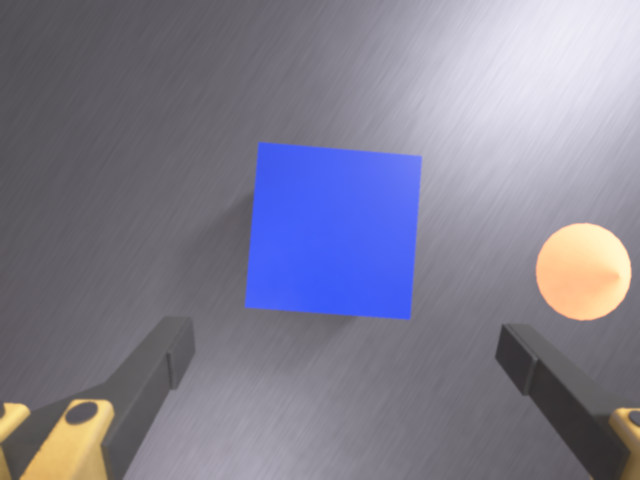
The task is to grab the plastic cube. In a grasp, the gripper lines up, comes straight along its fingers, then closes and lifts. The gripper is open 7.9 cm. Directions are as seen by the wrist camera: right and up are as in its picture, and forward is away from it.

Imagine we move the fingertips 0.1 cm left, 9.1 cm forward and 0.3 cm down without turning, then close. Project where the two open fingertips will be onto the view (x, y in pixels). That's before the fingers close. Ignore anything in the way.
[254, 294] and [409, 298]

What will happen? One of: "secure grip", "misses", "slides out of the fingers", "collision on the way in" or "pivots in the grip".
secure grip

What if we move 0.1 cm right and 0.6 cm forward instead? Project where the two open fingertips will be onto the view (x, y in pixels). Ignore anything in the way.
[204, 328] and [489, 334]
